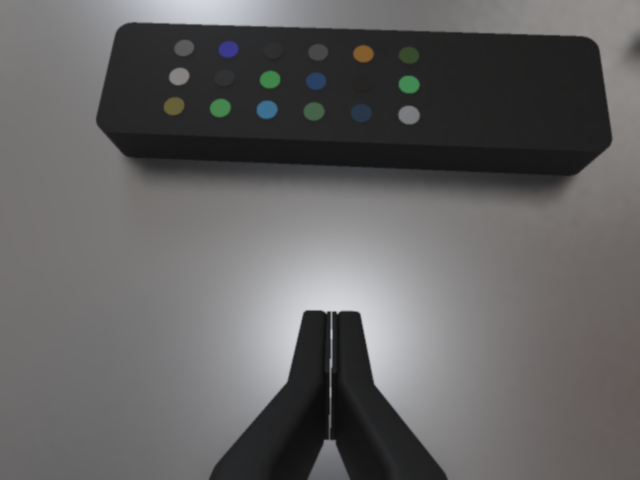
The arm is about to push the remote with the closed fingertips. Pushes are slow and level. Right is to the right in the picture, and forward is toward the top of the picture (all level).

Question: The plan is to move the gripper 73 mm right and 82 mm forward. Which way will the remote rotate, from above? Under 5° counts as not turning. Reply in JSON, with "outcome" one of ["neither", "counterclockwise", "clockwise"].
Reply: {"outcome": "counterclockwise"}
